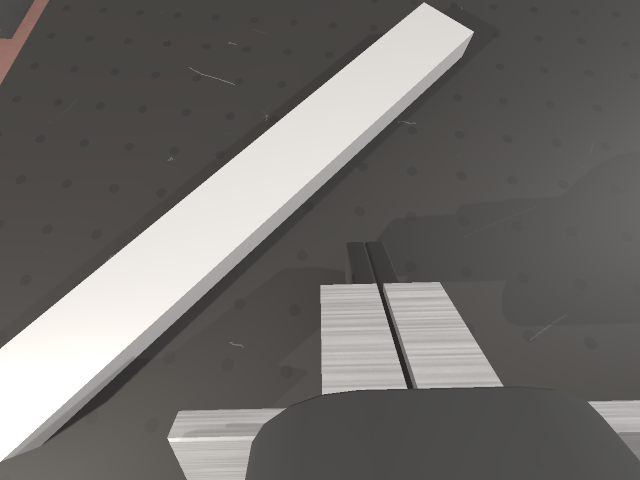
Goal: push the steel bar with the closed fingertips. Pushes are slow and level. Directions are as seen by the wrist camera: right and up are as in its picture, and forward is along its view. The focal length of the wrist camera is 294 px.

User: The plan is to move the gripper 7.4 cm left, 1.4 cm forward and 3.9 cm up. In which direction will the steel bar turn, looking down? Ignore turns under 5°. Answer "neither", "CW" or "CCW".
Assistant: CW

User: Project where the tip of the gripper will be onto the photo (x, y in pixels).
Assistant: (207, 177)

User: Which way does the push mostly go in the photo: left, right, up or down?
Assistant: left
